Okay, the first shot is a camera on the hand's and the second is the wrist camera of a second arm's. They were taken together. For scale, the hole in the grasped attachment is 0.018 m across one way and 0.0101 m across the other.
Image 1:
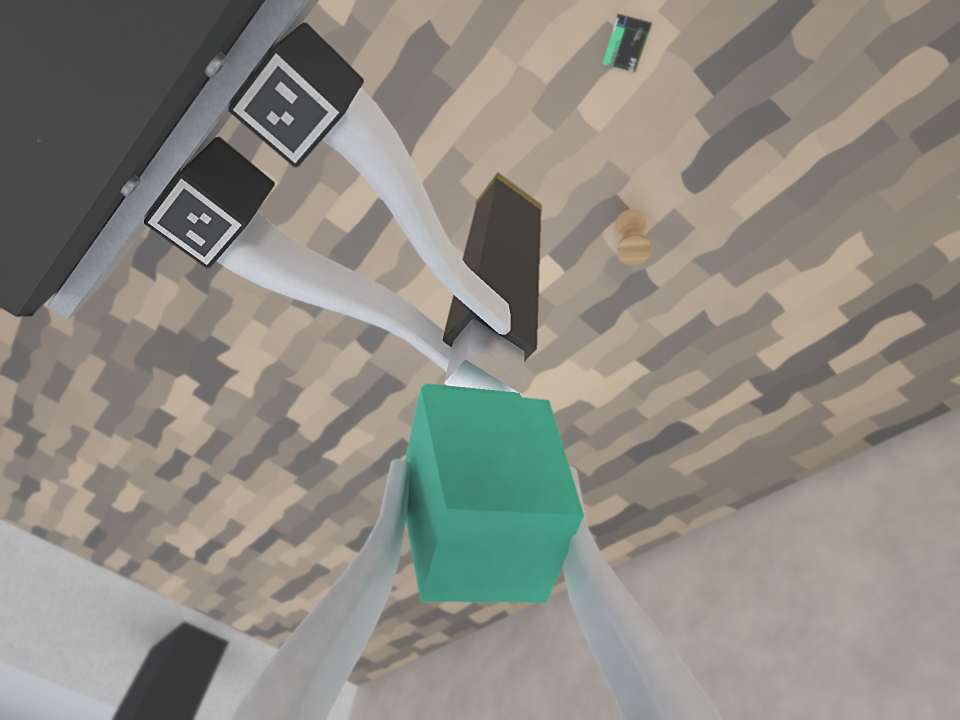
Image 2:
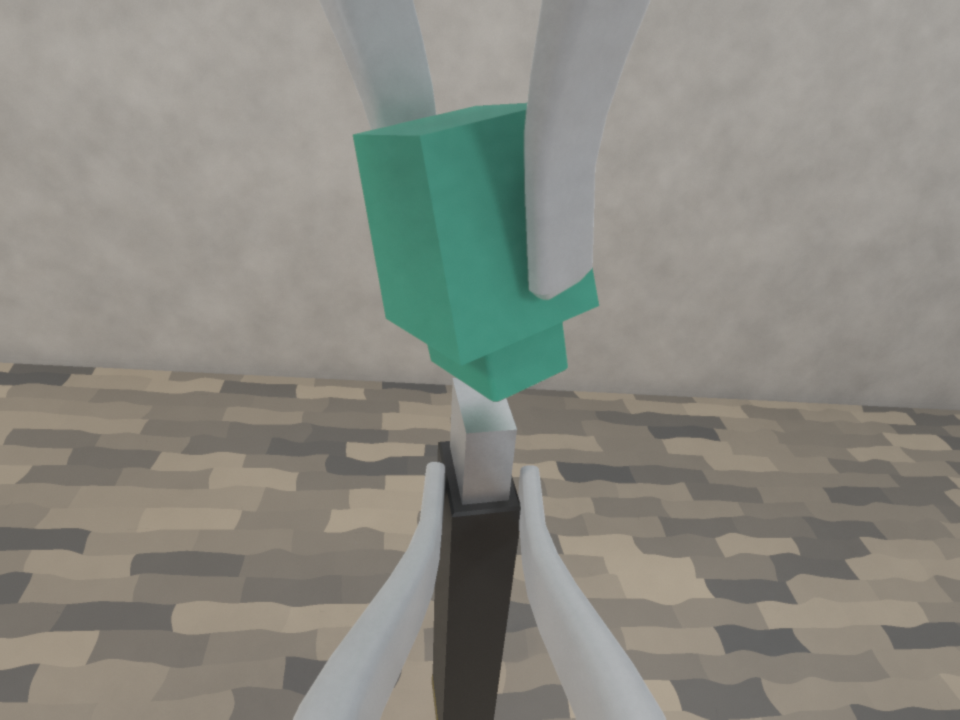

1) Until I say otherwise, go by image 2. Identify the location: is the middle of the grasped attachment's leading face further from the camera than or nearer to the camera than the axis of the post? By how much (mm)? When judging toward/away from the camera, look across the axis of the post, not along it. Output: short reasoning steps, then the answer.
Image 2: leading end at [496, 364], post at [483, 402]
Image 1: leading end at [465, 415], post at [483, 388]
Let g be the gap along the axis, d the offset away from image 2's camera, and s the offset to the right in image 2
s ≈ 1.9 mm
In image 2 it looks 7.2 mm out along the axis: 0.79 g + 0.62 d - 0.01 s = 7.2
In image 1 it looks -3.2 mm across the axis (right is positive): 0.73 d - 0.68 s = -3.2
Solving: g = 11.2 mm, d = -2.6 mm
Answer: 2.6 mm nearer

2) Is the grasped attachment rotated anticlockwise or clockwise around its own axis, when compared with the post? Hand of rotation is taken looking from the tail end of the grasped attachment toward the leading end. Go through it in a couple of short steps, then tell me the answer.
Across its leading end, its midline runs from [458, 380] to [531, 349]
Matched to the post, that would run from [453, 374] to [538, 354]
So it's rolled about 22° anticlockwise
Answer: Anticlockwise

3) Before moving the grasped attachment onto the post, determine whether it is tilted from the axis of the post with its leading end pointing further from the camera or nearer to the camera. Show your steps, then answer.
If it were straight, the grasped attachment would be seen about 56° from end-on
It's seen about 63° from end-on
Its tail end leans 63 - 56 = 7° further from the camera, so its leading end points nearer to the camera
Answer: Nearer

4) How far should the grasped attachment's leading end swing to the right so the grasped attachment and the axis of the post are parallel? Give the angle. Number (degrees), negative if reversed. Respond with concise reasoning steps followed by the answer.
Leading end at [496, 364]
30 mm back along its center line: [467, 204]
If it were straight, that would be at [509, 209]
The difference has a component of 42.8 px to the left
At about 6.18 px/mm, that's 42.8 / 6.18 = 6.9 mm
Its tail end leans asin(6.9 / 30) = 13° that way, so its leading end points to the right
Answer: -13

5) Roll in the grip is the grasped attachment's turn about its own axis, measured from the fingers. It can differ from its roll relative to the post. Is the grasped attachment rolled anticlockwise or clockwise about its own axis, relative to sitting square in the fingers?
Clockwise
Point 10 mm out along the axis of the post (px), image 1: [479, 414]
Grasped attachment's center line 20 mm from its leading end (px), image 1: [479, 471]
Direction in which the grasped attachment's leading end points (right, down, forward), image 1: [-0.16, -0.53, 0.83]
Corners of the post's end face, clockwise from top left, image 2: [452, 378], [498, 375], [516, 429], [466, 433]
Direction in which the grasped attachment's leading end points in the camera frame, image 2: [0.17, 0.88, 0.44]
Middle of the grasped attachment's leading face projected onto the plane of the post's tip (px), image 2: [492, 411]
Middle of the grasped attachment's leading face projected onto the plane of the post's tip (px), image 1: [470, 386]

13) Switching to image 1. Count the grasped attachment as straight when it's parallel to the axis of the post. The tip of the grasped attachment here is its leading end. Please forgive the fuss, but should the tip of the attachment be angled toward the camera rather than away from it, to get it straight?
Yes
